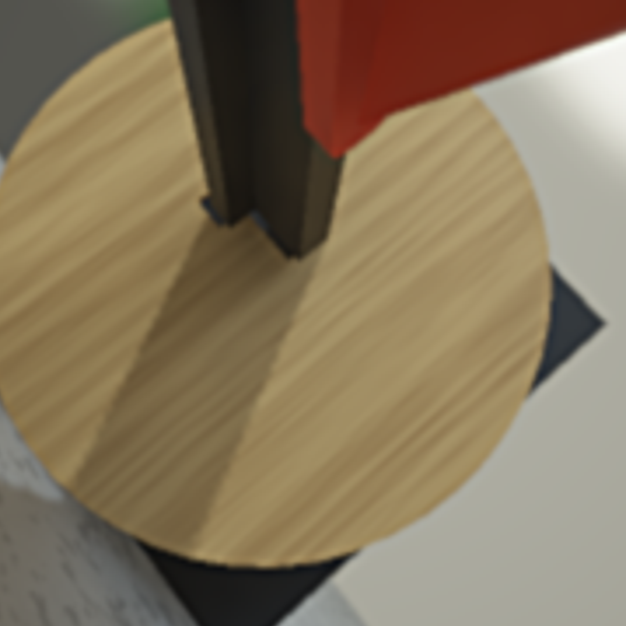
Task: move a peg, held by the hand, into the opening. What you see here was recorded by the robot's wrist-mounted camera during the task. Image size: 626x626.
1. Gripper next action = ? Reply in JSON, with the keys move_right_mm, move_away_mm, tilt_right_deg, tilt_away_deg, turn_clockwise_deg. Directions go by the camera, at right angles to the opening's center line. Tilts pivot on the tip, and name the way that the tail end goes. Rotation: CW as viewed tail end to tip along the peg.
{"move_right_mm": -2.0, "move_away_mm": 1.2, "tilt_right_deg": -1, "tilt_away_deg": -1, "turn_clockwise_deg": 0}

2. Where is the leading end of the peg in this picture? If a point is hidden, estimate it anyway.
[281, 212]

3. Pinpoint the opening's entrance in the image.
[270, 207]

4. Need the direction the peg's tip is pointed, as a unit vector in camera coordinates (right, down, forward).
[-0.01, 0.34, 0.94]

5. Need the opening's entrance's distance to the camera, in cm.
16.7 cm

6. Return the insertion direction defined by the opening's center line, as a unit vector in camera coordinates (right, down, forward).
[0.00, 0.33, 0.95]

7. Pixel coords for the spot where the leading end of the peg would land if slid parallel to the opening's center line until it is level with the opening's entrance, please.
[281, 213]

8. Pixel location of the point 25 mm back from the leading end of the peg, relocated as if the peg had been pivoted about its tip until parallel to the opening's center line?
[280, 168]
